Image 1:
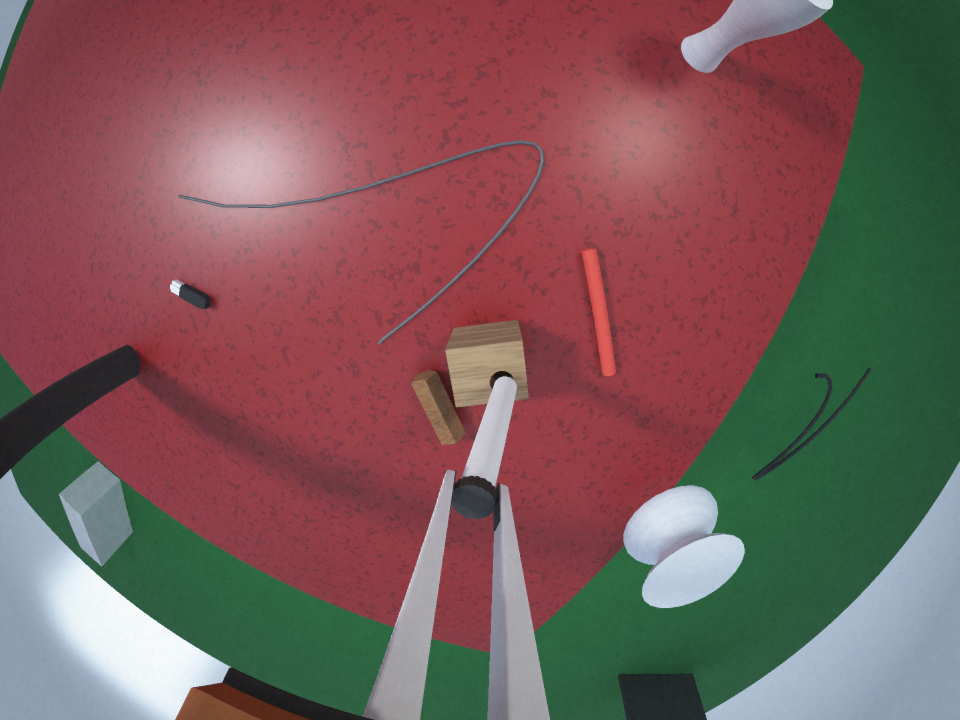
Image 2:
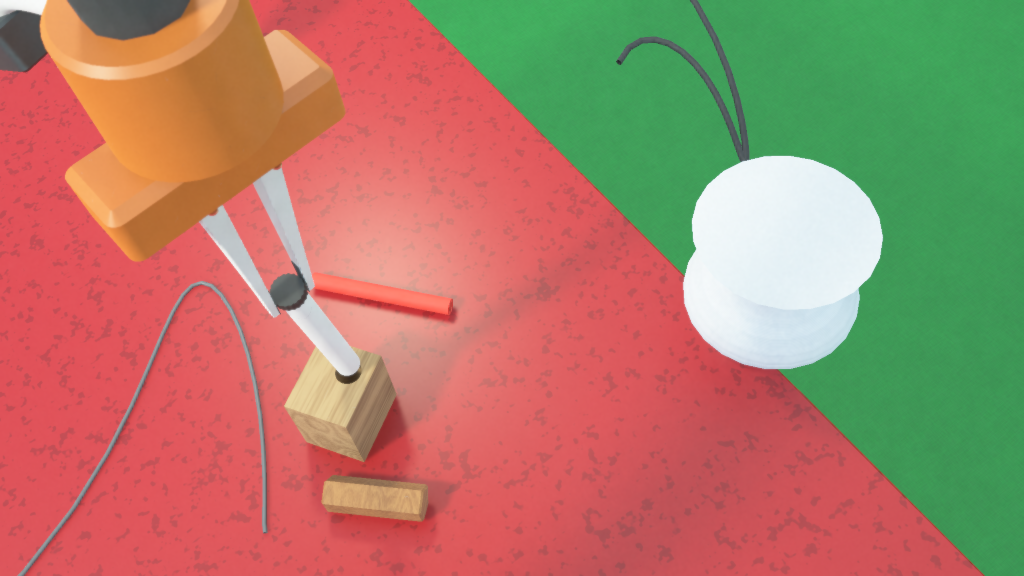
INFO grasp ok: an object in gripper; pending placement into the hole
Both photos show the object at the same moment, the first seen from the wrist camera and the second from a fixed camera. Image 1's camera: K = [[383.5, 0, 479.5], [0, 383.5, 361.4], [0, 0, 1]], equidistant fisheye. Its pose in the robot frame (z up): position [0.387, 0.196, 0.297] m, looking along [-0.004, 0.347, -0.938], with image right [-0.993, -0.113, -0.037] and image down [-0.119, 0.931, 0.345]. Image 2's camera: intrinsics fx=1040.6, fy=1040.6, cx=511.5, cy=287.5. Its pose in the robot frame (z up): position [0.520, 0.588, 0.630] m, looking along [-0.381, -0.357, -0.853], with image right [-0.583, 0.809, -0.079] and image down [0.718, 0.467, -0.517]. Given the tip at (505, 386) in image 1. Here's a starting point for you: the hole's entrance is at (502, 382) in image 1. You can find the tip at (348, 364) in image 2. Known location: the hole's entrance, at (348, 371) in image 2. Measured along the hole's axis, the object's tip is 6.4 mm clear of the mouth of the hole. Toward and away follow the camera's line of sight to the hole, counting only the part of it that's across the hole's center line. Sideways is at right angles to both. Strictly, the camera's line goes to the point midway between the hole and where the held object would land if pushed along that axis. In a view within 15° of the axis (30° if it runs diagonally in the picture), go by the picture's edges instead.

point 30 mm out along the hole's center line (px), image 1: (502, 401)
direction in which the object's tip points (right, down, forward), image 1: [0.17, -0.35, 0.92]
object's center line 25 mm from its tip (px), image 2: (336, 350)
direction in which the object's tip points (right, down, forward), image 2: [0.13, 0.40, 0.91]
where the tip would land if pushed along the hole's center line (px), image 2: (350, 369)
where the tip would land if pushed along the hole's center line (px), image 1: (505, 382)
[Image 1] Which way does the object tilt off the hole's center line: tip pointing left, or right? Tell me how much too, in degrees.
8 deg right
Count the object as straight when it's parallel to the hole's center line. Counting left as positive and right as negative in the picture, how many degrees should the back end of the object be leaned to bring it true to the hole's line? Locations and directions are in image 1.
-8°
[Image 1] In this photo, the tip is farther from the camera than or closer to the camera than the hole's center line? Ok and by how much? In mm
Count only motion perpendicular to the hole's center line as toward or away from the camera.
0 mm
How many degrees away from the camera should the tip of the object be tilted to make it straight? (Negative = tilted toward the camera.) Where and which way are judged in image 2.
-5°
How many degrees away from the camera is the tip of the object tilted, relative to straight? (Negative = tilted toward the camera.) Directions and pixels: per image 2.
5°
